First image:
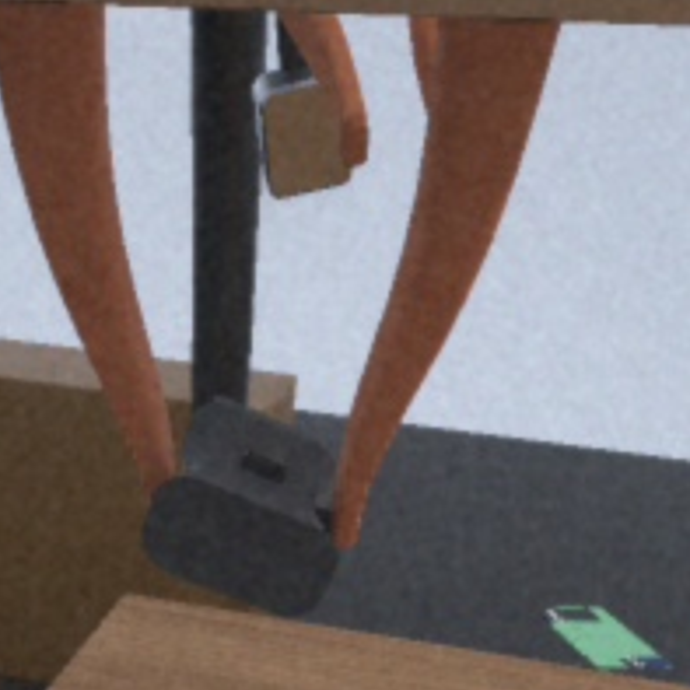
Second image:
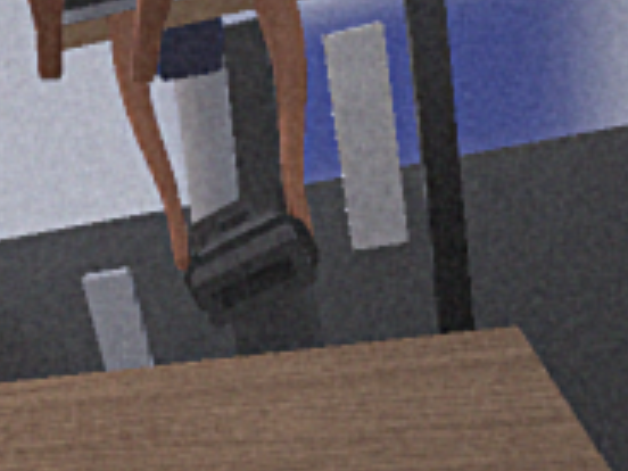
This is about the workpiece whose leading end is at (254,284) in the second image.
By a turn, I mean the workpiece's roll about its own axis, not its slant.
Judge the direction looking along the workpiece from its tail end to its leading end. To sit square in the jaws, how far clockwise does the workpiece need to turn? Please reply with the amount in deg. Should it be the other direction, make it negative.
-19
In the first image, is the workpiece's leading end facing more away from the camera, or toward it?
Away
